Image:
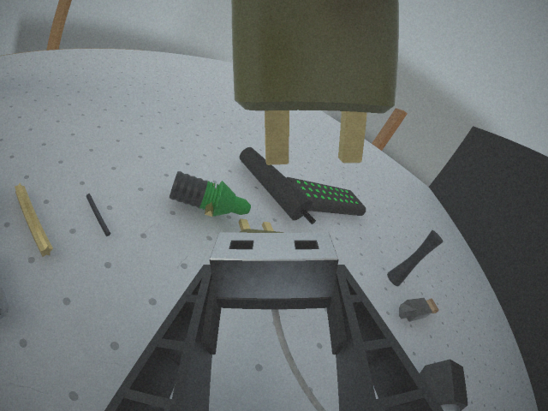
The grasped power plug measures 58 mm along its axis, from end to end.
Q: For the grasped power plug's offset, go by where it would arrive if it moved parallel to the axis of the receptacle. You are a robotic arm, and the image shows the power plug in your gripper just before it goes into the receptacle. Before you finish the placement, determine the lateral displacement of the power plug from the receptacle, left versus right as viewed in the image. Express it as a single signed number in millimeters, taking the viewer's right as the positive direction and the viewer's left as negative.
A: +11.8 mm

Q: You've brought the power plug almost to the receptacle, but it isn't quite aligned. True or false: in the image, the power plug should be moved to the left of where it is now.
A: True

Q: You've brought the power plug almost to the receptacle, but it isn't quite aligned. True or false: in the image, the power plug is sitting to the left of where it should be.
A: False

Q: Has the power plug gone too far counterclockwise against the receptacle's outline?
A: Yes

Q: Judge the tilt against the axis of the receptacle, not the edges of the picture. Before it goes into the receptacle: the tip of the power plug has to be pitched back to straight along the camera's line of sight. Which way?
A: Toward the lens

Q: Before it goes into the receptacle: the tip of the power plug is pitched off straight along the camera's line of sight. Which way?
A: Away from the lens

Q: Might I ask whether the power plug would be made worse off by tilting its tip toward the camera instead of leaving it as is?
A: No
